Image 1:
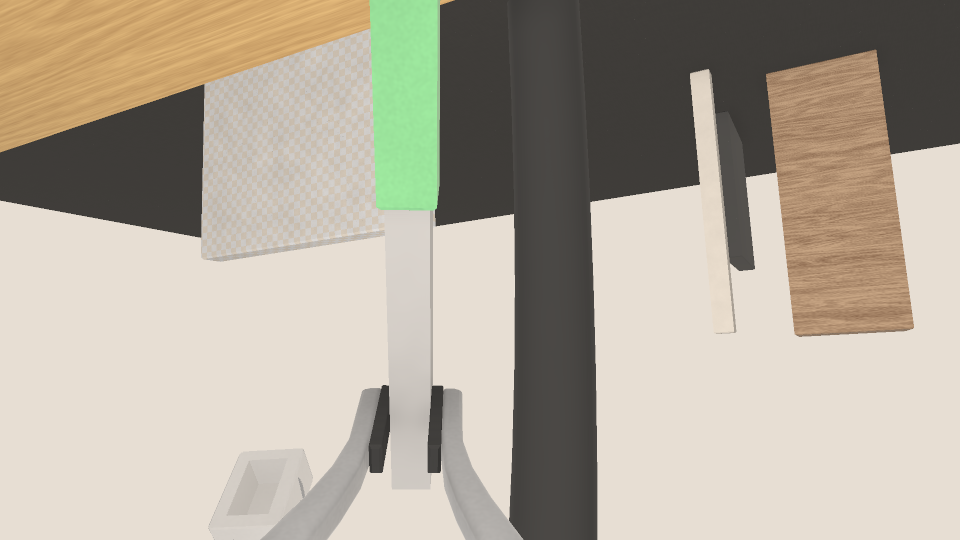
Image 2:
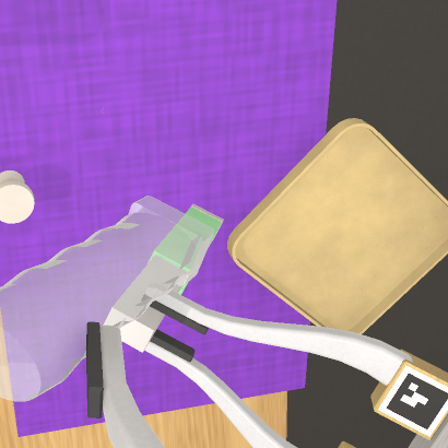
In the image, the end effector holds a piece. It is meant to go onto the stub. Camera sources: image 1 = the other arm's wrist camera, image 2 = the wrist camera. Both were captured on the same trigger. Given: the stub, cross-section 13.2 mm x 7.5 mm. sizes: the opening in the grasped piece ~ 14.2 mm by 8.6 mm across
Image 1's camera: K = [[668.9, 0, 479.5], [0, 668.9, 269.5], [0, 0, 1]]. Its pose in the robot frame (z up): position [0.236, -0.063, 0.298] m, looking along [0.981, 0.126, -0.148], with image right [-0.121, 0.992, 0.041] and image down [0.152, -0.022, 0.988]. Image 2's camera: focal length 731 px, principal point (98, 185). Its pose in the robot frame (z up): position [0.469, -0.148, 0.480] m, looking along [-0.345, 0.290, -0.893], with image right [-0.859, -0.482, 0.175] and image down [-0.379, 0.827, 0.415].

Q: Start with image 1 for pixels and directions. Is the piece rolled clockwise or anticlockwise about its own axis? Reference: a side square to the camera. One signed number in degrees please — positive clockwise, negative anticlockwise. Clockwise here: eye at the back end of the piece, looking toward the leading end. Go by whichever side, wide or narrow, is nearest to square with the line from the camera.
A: -32
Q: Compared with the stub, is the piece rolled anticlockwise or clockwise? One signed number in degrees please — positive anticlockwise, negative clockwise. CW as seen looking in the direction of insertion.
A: +3
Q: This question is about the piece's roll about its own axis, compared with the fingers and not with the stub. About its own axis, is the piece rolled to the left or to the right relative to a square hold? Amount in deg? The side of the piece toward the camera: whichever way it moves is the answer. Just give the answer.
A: right, 17°
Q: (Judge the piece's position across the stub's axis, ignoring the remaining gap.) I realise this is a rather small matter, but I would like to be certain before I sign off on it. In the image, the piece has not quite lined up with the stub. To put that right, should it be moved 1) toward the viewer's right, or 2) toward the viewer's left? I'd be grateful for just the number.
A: 1
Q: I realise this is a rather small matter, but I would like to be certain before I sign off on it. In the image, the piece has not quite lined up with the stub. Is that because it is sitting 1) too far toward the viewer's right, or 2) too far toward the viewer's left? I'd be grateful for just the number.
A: 2
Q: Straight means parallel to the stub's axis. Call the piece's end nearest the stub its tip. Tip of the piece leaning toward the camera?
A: Yes
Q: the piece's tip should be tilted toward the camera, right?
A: no
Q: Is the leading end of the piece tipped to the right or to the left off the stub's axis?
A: left
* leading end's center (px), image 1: (258, 485)
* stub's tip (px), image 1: (413, 467)
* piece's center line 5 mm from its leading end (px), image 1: (264, 502)
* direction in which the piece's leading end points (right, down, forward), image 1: [-0.10, -0.85, -0.52]
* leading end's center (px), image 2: (171, 235)
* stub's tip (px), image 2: (127, 330)
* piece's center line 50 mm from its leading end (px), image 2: (74, 300)
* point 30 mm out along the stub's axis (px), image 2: (96, 374)
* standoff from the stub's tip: 5.0 mm
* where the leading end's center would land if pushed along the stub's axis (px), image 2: (175, 230)
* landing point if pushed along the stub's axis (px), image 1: (256, 465)
